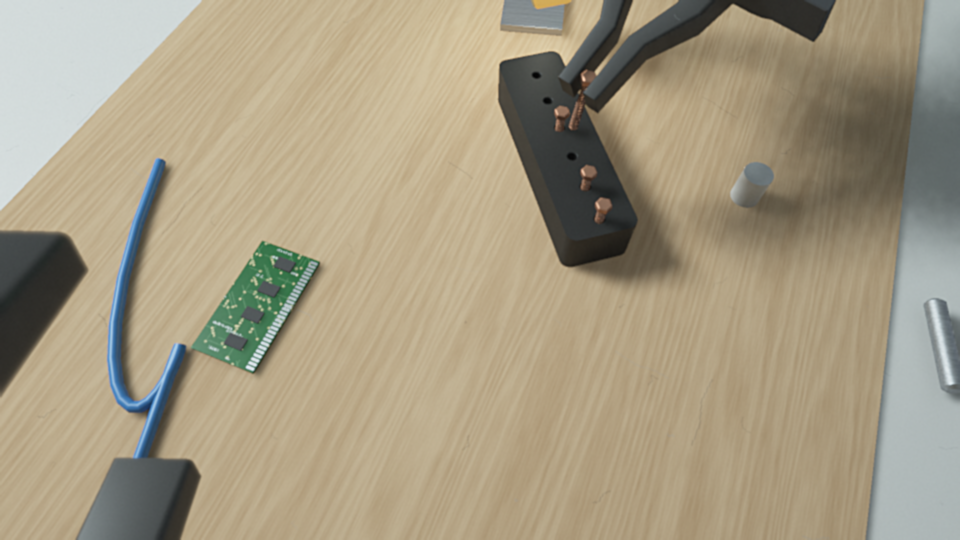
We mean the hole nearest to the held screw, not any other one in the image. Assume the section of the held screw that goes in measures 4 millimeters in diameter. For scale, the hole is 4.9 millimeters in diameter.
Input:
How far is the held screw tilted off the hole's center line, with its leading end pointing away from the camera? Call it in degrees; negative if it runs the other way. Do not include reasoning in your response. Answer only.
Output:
3

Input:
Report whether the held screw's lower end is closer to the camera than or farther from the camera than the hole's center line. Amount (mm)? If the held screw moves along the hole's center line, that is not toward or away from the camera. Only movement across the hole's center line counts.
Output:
Farther, 1.1 mm

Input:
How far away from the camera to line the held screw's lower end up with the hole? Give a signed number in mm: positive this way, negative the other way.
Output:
-1.1

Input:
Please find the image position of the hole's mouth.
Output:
(572, 156)

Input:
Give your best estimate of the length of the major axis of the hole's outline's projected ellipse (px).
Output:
10 px

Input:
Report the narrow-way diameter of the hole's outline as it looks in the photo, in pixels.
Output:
8 px

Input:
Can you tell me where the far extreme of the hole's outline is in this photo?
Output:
(573, 152)

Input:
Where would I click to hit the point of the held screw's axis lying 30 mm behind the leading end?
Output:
(588, 80)

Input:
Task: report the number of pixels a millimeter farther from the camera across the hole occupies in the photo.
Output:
1.6

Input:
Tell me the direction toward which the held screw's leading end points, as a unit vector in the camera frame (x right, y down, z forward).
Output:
[-0.07, 0.42, 0.90]

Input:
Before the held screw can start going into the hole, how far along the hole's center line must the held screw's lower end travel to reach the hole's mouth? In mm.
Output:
19.0 mm

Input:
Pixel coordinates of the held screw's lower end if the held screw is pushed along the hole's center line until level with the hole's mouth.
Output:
(568, 153)

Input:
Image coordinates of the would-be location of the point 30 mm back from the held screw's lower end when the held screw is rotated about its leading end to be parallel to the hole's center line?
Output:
(583, 76)

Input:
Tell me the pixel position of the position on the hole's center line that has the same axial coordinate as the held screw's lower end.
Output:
(577, 129)
